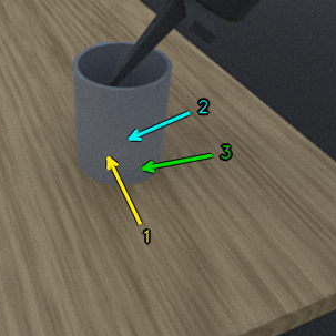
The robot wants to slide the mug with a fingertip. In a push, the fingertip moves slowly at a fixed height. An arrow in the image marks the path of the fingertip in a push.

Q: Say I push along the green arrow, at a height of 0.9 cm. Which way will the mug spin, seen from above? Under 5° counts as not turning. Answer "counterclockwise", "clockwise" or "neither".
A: clockwise

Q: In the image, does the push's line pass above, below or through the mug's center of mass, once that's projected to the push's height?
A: Below it

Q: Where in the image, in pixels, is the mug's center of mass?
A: (118, 115)

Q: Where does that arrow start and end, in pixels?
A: From (210, 155) to (143, 168)
